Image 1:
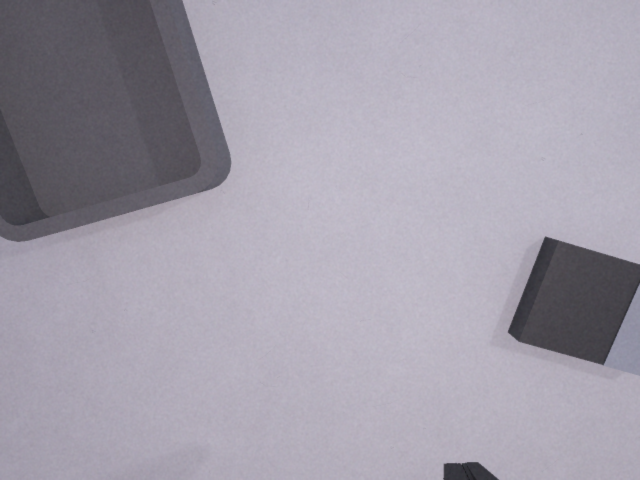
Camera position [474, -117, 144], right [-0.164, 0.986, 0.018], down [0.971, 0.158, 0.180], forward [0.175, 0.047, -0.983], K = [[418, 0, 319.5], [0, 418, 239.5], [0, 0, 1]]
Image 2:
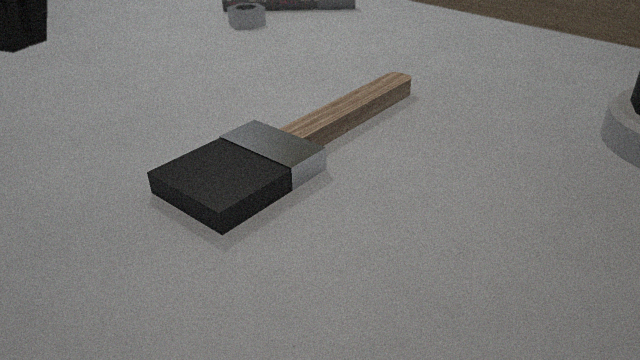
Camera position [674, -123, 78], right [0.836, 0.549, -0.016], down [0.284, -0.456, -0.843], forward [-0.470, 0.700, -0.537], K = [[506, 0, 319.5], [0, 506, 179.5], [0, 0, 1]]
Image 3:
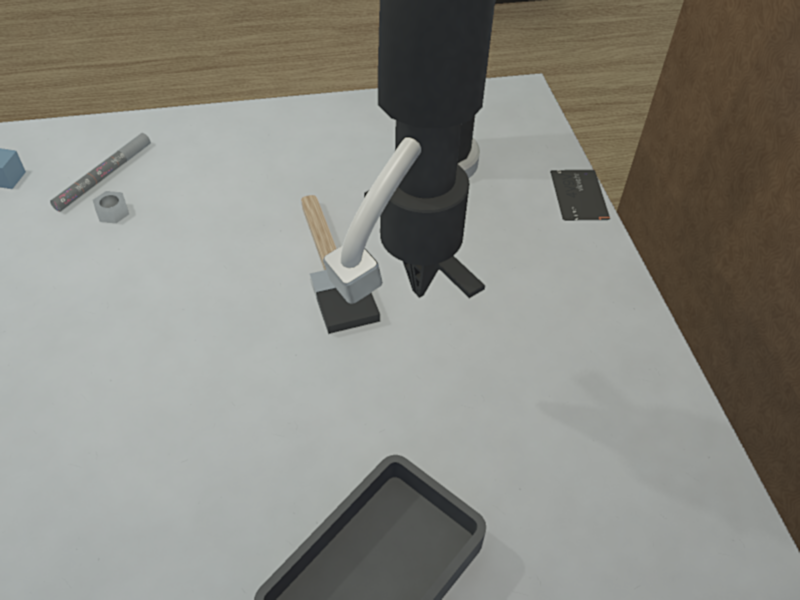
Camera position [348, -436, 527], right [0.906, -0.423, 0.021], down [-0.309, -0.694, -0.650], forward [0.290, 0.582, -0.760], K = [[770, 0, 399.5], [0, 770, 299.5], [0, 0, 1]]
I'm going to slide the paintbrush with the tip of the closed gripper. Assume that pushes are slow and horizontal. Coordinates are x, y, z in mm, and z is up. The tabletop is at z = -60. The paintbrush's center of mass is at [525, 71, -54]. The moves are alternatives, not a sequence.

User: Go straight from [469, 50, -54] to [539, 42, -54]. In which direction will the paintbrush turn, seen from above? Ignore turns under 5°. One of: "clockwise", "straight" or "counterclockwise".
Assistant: counterclockwise

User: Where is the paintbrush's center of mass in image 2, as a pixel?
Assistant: [289, 143]

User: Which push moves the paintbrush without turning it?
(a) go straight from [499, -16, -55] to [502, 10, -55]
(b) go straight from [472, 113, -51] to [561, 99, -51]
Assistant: (a)

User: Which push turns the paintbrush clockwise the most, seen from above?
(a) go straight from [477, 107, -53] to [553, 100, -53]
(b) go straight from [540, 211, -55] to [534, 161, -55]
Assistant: (a)

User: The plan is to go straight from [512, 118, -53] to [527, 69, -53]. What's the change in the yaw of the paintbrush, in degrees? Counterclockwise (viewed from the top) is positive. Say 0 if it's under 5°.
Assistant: -7

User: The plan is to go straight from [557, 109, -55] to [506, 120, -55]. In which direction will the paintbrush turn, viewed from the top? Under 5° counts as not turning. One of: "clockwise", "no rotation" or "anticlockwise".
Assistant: anticlockwise

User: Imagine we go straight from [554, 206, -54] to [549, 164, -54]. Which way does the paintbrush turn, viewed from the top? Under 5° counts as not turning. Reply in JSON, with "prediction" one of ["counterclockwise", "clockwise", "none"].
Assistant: {"prediction": "none"}

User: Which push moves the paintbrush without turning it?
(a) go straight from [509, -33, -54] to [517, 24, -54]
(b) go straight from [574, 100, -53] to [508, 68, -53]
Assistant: (a)
